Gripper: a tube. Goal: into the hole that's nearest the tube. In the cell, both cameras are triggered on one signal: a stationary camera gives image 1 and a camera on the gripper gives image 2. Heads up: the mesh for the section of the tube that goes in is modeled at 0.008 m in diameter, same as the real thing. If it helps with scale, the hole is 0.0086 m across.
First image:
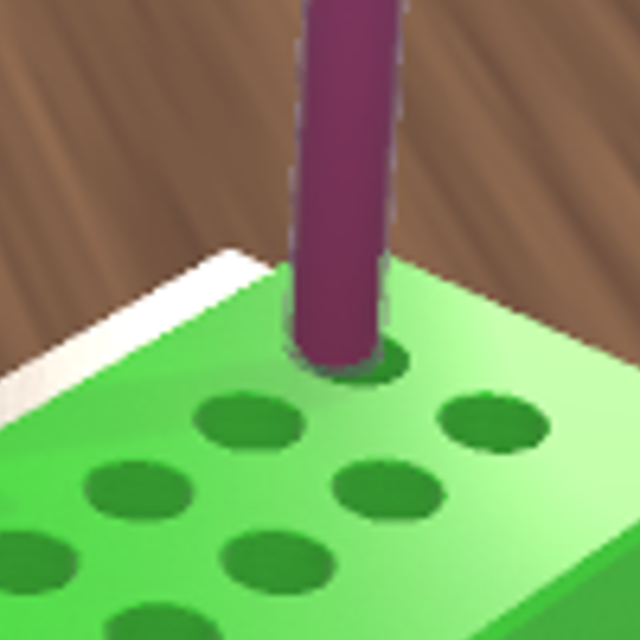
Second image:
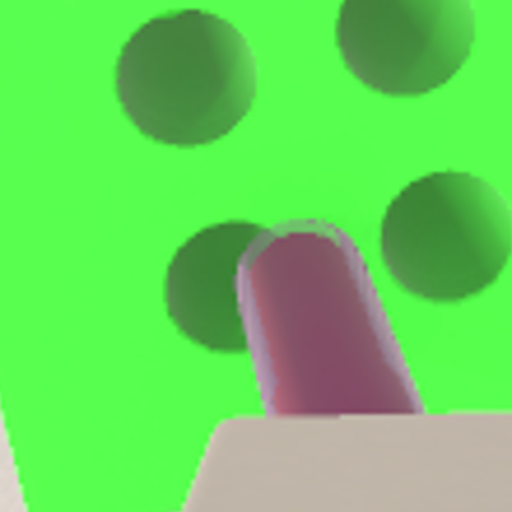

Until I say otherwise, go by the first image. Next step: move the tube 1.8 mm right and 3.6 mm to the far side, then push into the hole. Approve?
Yes. It's already straight, so go ahead.
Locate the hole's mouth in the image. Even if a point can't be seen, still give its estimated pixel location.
[355, 356]
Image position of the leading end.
[333, 355]
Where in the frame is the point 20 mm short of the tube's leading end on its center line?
[345, 135]
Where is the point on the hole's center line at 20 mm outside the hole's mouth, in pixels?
[373, 142]
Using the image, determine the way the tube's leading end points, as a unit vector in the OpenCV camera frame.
[0.00, 0.90, 0.43]
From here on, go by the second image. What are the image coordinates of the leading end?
[299, 275]
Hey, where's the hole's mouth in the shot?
[235, 288]
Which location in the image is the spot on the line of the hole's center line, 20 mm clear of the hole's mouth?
[268, 413]
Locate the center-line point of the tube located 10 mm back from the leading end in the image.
[319, 337]
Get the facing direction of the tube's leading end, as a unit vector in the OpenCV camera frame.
[-0.15, -0.26, 0.96]
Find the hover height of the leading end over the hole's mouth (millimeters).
2.1 mm
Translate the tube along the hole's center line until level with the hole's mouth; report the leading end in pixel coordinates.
[295, 263]
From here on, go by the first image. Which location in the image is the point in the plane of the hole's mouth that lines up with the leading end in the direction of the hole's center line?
[331, 378]
